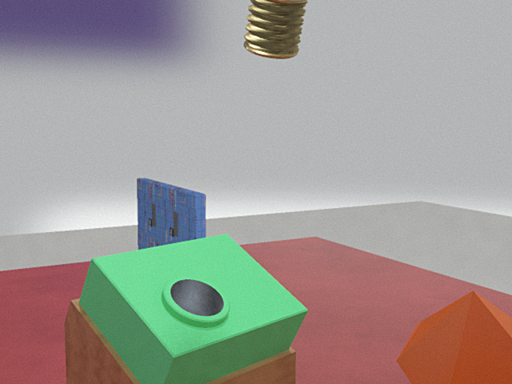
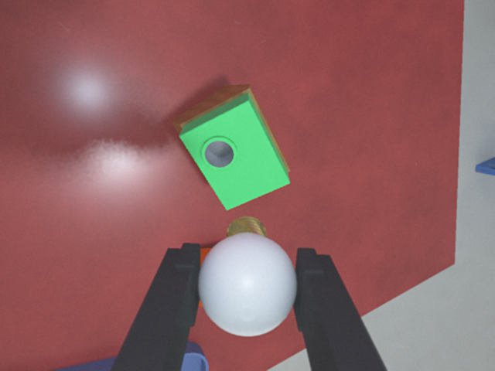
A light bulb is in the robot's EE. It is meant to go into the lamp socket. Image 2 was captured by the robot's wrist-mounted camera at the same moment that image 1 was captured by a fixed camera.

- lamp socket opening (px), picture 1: (197, 297)
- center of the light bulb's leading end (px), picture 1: (270, 50)
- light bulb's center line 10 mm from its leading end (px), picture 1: (275, 16)
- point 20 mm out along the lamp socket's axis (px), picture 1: (216, 248)
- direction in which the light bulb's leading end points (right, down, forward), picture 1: [-0.14, 0.85, 0.50]
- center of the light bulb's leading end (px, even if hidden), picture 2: (246, 233)
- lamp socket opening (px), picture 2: (219, 154)
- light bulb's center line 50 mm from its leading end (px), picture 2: (247, 311)
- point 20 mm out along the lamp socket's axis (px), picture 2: (217, 168)
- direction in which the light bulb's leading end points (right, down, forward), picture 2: [0.02, -0.30, 0.95]
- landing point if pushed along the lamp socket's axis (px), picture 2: (245, 154)
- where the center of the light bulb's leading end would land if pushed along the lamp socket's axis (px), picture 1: (189, 266)
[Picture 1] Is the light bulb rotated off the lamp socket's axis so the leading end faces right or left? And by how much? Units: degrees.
right, 11°
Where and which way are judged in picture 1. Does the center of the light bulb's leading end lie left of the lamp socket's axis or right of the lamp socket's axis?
left
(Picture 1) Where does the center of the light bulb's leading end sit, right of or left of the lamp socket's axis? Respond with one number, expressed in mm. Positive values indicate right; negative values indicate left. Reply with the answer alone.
-6
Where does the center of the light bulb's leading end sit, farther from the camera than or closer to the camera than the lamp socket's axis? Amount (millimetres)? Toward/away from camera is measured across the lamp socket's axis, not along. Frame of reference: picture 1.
farther, 15 mm
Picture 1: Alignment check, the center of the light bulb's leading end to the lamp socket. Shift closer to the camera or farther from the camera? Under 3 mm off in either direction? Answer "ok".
closer
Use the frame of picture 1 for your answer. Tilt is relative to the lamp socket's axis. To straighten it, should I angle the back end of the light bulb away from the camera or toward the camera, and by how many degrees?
Away from the camera, 5 degrees
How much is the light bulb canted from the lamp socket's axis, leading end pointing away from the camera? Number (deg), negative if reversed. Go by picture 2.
12
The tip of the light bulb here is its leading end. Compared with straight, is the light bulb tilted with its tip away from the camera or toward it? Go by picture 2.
It's tilted with its tip away from the camera.
